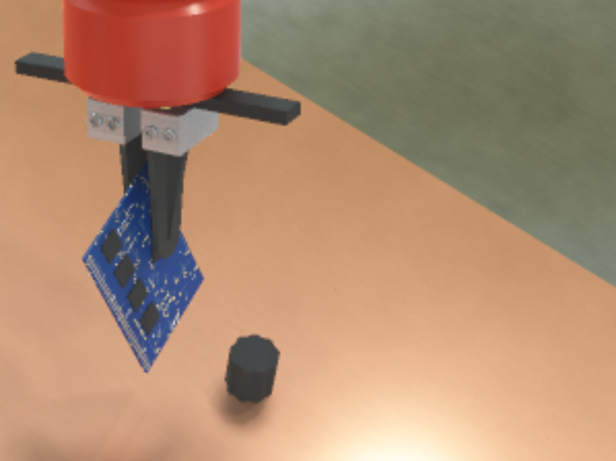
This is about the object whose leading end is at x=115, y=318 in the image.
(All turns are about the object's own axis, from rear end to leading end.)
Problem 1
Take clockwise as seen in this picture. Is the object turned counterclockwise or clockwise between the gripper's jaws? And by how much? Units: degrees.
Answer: counterclockwise, 11.1 deg
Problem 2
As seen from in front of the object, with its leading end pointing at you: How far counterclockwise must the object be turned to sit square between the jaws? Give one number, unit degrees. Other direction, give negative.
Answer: -11.1
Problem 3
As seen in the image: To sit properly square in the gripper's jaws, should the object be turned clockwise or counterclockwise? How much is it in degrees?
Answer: clockwise, 11.1 deg
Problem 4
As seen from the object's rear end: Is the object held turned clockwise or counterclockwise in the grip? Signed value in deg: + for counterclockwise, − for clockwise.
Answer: -11.1
